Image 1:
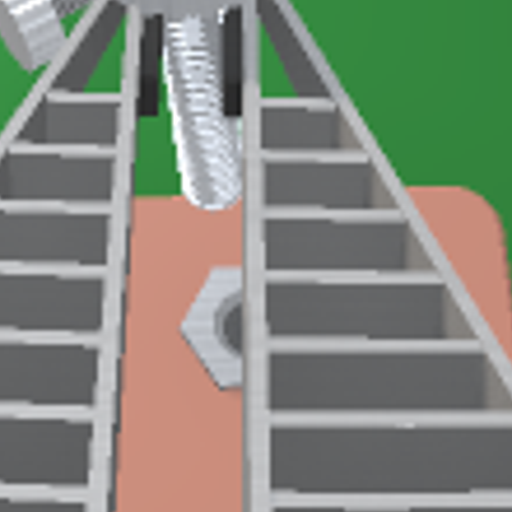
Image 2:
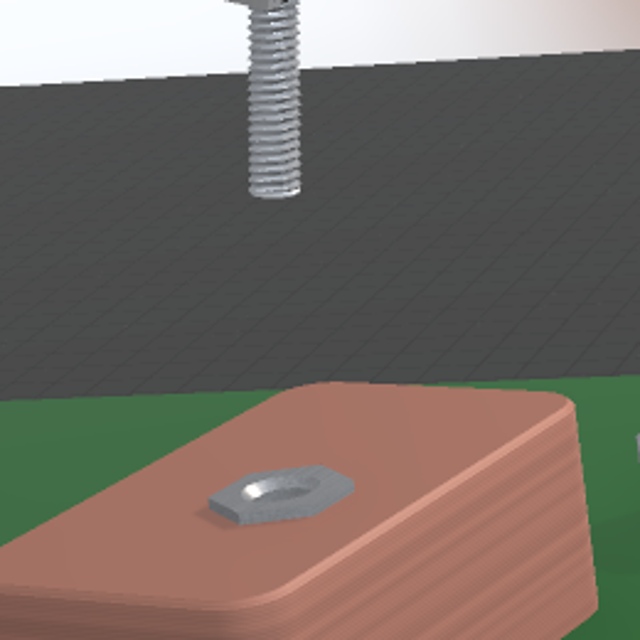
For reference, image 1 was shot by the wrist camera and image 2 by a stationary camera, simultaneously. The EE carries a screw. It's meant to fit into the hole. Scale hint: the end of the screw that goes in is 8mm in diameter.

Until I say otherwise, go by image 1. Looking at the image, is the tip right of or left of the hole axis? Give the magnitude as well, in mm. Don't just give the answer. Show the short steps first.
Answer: Tip at (213, 185), hole at (253, 324)
Gap along the axis ≈ 44.4 mm
Pushed straight in, it lands at (205, 319)
Its miss has a component of 48.1 px left
Scale that way ≈ 6.75 px/mm
Offset = 48.1 / 6.75 = 7.1 mm
Answer: Left, 7.1 mm
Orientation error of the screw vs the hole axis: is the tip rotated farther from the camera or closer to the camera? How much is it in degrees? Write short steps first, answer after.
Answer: If it were straight, the screw would be seen about 27° from end-on
It's seen about 32° from end-on
Its top leans 32 - 27 = 5° farther from the camera, so its tip points closer to the camera
Answer: Closer, 5°
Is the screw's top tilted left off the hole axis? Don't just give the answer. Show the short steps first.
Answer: Tip at (213, 185)
30 mm back along its center line: (197, 43)
If it were straight, that would be at (220, 62)
The difference has a component of 25.6 px left
At about 9.07 px/mm, that's 25.6 / 9.07 = 2.8 mm
Its top leans asin(2.8 / 30) = 5° that way, so its tip points right
Answer: Yes
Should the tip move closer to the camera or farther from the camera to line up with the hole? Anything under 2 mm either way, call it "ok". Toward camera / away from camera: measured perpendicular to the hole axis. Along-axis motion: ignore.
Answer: ok
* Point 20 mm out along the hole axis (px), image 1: (260, 270)
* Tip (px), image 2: (274, 193)
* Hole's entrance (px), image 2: (280, 488)
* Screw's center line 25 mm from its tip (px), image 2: (273, 29)
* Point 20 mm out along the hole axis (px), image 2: (263, 362)
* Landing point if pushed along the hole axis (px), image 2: (312, 473)
